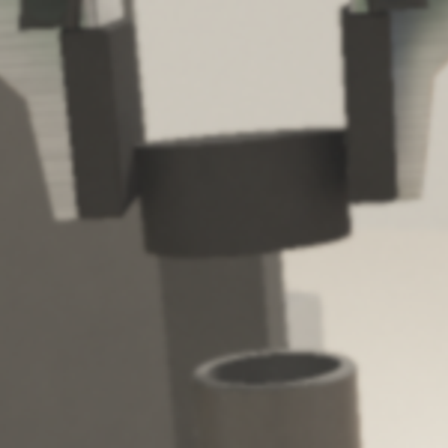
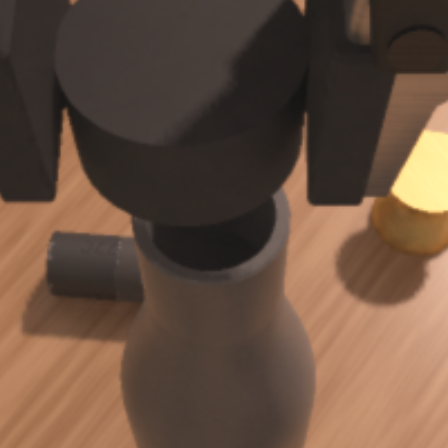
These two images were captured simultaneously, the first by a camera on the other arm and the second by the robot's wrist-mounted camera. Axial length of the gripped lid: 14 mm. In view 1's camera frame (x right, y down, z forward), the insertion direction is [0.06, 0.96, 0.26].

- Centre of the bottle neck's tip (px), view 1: [274, 367]
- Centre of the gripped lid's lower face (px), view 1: [248, 243]
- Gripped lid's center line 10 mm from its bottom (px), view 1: [241, 164]
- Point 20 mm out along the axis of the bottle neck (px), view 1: [263, 215]
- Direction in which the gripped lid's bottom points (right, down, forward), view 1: [0.08, 0.97, 0.22]
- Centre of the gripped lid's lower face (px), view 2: [189, 134]
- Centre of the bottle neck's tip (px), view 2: [210, 214]
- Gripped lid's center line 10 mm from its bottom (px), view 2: [184, 70]
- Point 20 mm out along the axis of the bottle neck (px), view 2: [206, 114]
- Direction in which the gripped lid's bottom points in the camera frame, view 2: [0.03, 0.41, 0.91]
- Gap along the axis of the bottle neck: 17 mm
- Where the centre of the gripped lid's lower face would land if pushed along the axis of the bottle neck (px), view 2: [195, 214]
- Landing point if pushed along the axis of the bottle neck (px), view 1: [258, 368]

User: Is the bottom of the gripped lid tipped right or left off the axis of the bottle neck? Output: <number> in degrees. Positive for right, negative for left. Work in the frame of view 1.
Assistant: 1

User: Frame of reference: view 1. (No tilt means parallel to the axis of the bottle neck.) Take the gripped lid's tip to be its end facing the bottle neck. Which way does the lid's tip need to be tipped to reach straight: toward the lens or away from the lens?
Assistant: Away from the lens, by 2°.

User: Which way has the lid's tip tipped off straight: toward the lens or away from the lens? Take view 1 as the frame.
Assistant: Toward the lens, by 2°.

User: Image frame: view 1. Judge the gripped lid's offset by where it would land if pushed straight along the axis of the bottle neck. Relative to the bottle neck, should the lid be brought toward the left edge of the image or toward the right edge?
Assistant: It should be brought toward the right edge.

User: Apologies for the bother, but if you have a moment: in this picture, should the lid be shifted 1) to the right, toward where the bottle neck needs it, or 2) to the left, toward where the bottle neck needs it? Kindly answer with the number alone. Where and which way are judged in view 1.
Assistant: 1

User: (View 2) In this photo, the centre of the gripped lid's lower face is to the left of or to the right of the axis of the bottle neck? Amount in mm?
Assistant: 2 mm left
